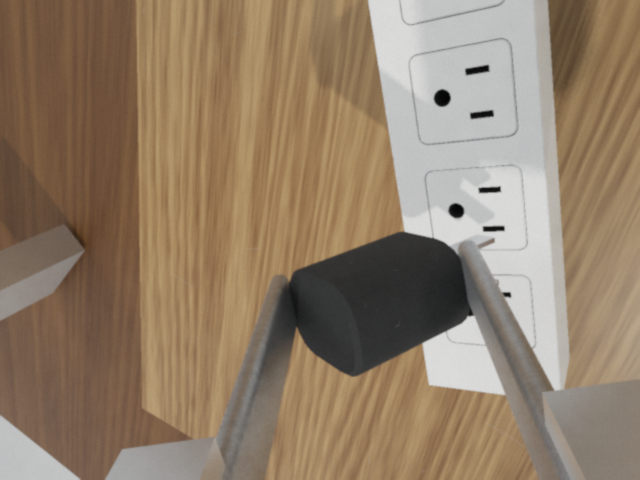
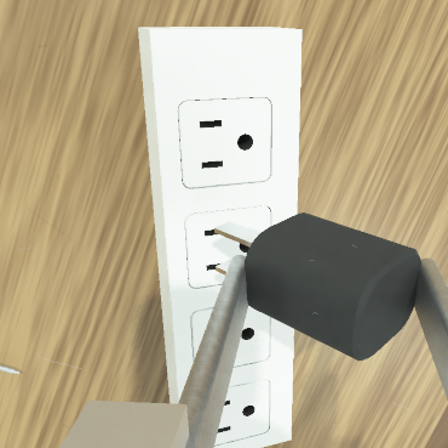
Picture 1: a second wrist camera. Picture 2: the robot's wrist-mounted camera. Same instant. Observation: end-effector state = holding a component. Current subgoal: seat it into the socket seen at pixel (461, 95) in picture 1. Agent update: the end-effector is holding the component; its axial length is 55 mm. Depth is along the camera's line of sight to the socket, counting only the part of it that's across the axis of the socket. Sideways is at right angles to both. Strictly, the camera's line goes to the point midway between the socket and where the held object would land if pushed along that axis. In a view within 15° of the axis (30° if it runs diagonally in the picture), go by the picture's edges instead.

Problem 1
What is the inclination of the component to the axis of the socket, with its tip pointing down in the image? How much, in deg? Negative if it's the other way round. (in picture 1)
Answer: -4
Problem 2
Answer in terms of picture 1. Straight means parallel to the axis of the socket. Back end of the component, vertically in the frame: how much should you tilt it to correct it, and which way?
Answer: 4°, up
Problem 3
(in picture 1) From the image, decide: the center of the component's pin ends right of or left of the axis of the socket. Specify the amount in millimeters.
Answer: right, 13 mm
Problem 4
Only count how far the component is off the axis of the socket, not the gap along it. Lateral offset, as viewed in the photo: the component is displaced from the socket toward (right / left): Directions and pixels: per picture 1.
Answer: Right
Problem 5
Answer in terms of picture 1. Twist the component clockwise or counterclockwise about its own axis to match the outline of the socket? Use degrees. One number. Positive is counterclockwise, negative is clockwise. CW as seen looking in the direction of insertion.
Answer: -1
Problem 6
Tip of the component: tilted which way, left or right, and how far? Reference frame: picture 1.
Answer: 30° to the right
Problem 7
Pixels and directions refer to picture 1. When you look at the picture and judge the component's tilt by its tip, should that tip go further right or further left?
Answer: The tip should go further left.
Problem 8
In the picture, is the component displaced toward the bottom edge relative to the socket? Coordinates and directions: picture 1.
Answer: Yes
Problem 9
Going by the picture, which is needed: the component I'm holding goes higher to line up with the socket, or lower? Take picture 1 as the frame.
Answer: higher
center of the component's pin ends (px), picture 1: (475, 255)
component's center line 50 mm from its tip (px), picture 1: (335, 316)
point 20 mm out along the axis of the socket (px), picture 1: (442, 107)
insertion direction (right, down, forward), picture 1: [0.47, -0.37, 0.80]
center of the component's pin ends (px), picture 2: (233, 240)
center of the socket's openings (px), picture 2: (232, 336)
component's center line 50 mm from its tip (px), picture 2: (375, 298)
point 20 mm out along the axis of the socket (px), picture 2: (248, 368)
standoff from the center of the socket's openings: 15 mm
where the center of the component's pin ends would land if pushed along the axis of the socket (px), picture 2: (221, 223)
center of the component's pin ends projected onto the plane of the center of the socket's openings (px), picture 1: (486, 237)
